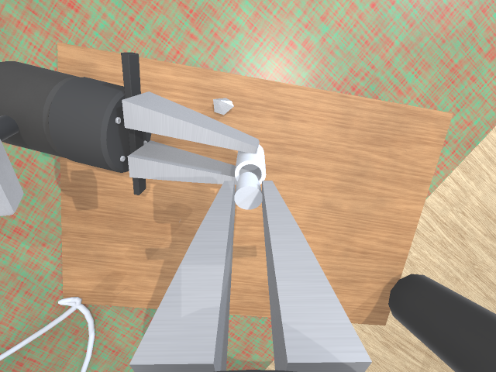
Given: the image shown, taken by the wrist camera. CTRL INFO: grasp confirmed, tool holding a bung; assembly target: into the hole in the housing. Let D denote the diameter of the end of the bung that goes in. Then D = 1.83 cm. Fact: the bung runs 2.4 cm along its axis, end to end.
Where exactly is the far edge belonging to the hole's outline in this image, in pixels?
(249, 184)
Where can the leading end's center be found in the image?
(247, 180)
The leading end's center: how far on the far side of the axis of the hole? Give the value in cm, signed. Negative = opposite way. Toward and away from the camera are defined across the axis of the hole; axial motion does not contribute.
-0.12
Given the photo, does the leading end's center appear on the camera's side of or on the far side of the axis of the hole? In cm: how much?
0.12 cm to the camera's side
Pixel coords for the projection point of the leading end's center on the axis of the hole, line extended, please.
(250, 182)
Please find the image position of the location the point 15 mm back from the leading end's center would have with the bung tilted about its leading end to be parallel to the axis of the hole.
(247, 191)
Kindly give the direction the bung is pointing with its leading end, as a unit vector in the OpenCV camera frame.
[-0.02, -0.53, 0.85]
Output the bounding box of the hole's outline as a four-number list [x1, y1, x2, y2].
[238, 164, 261, 184]
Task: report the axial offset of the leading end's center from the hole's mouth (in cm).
1.18
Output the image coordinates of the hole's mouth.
(250, 174)
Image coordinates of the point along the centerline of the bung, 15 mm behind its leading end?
(248, 191)
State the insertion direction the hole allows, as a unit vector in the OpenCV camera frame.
[0.03, -0.54, 0.84]
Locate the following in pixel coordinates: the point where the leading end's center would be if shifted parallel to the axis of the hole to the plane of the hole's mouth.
(248, 173)
